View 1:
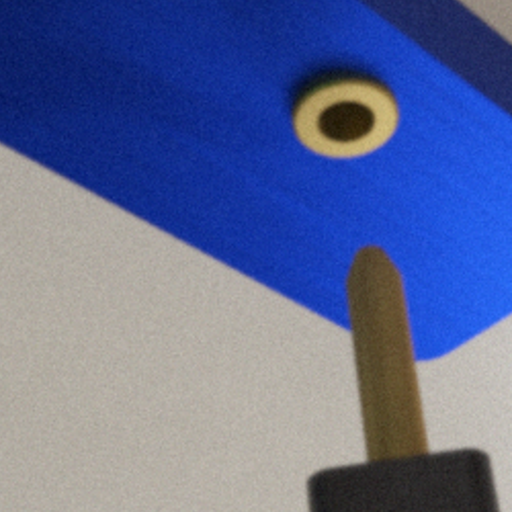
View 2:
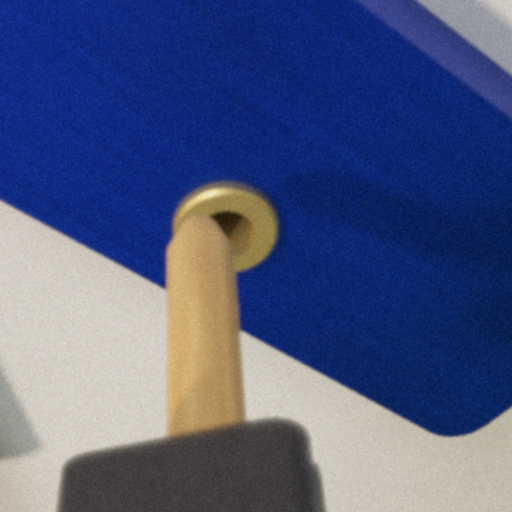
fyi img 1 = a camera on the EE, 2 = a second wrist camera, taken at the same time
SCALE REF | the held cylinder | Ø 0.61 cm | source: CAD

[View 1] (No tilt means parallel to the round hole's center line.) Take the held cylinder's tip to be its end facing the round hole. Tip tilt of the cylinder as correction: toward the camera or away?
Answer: As correction, the tip should be tilted 2° toward the camera.

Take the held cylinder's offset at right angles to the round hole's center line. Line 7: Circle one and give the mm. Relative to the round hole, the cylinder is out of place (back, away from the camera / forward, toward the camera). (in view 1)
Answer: Back, away from the camera, 9.5 mm

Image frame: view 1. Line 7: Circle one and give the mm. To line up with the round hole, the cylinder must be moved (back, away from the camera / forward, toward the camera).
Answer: Forward, toward the camera, 9.5 mm

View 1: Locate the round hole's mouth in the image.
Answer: [346, 121]

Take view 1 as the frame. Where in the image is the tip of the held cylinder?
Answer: [370, 255]

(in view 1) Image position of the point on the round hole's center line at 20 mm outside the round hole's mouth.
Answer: [365, 265]

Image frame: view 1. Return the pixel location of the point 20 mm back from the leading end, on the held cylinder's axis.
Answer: [391, 406]

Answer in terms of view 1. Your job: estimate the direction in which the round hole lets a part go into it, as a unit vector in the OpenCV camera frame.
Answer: [-0.14, -0.78, 0.61]

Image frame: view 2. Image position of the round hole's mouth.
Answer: [226, 234]

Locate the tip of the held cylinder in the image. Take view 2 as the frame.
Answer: [199, 229]

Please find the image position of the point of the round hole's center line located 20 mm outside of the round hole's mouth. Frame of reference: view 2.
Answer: [233, 366]

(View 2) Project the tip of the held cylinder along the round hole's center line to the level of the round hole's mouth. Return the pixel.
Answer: [198, 164]

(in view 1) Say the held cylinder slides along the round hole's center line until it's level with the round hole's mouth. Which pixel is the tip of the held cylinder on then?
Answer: [359, 181]

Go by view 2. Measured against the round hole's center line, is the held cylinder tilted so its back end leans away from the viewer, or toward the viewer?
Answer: Away

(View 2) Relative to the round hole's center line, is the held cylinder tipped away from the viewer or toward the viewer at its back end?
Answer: Away
